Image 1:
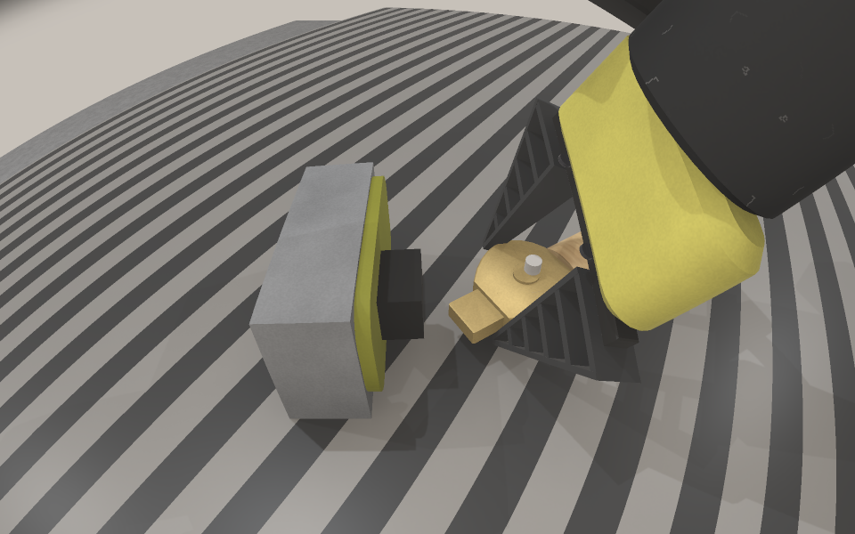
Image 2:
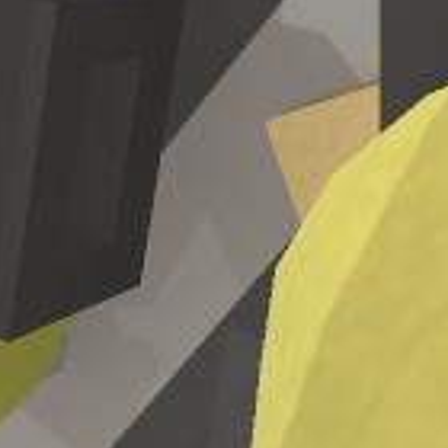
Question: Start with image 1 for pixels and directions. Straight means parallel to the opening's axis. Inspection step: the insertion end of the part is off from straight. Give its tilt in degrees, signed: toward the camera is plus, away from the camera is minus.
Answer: 21.3°
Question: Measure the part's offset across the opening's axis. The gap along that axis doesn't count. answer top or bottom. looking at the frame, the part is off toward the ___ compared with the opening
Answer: bottom
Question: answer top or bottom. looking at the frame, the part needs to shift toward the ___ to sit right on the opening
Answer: top
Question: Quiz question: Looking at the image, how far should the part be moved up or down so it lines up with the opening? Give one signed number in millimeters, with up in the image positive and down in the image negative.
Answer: +12.2 mm
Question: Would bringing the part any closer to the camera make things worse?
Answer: No
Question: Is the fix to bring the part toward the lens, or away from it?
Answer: Toward the lens, 8.0 mm.
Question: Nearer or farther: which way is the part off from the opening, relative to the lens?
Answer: Farther
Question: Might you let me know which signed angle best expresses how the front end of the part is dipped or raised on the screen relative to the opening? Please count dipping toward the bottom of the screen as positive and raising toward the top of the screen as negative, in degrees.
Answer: +22.1°
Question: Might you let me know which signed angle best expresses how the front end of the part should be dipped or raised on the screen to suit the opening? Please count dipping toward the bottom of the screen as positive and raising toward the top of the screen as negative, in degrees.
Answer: -22.1°
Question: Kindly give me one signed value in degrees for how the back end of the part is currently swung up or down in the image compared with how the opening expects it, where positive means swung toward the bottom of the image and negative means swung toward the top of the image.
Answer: -22.1°
